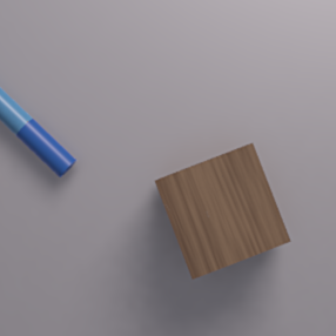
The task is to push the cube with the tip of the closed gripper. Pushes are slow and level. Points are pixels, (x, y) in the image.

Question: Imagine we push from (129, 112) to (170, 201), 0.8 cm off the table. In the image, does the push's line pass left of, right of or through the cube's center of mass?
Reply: Left of it

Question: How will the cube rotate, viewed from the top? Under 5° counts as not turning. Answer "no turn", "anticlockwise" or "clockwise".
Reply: anticlockwise
